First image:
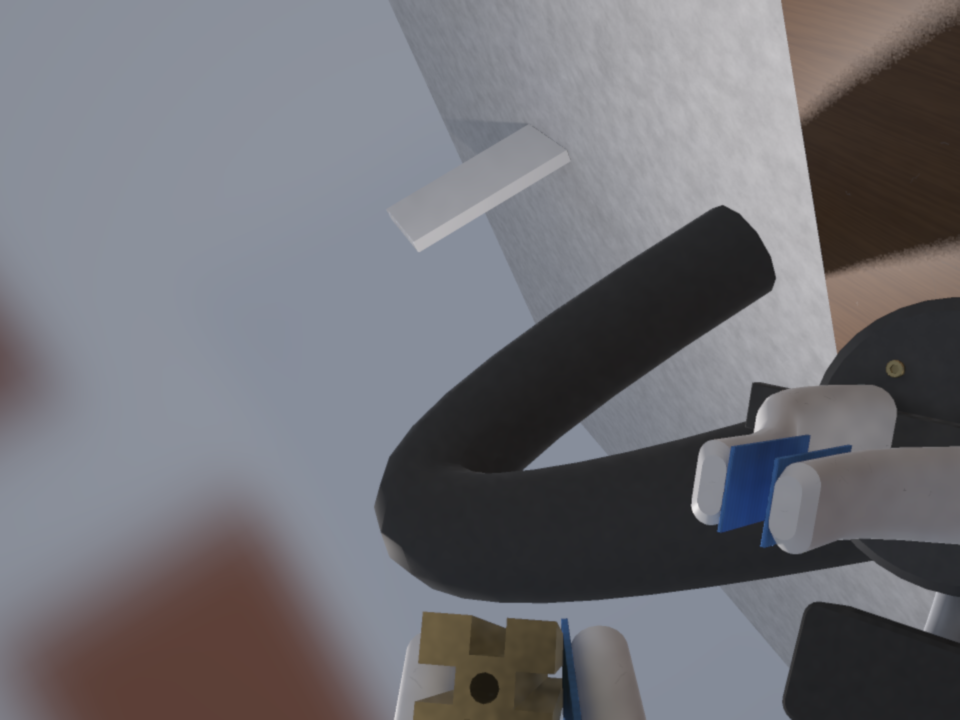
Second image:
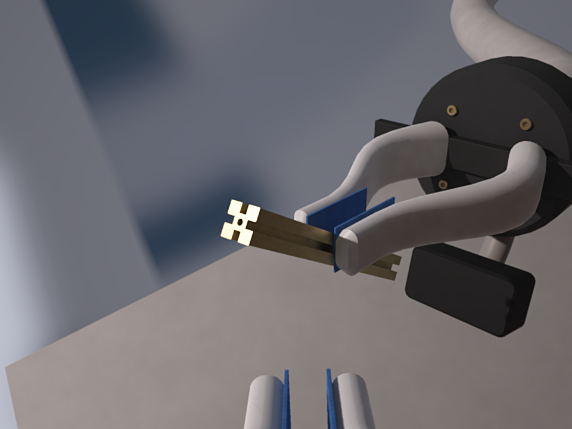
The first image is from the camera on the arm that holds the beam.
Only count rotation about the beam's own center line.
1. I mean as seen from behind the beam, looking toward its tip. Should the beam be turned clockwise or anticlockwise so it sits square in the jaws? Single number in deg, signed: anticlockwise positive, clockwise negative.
6

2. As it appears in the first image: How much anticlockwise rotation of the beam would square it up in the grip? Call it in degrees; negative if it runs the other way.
6

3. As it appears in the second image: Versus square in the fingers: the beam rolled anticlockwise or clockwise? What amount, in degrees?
6° anticlockwise
